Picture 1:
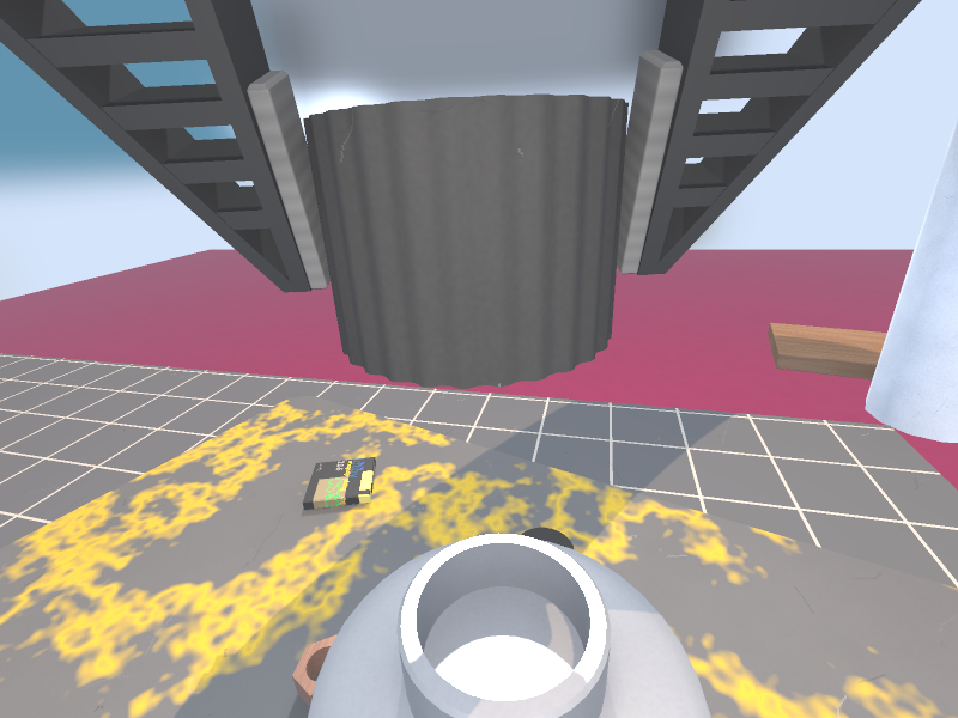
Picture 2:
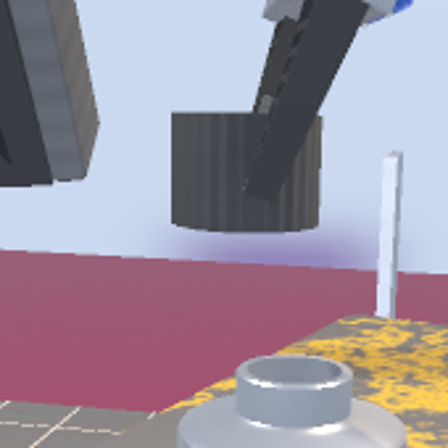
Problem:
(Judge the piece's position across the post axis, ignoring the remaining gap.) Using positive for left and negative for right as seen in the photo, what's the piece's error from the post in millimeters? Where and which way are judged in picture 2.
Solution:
+15.1 mm
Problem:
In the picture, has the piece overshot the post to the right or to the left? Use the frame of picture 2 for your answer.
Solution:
It has overshot to the left.
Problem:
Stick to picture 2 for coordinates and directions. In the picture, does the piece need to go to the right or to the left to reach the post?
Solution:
It needs to go to the right.
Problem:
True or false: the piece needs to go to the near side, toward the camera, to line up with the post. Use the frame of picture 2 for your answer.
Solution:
False
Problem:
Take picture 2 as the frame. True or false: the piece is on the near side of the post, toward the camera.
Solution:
True
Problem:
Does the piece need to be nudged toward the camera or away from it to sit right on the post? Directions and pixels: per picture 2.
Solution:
Away from it
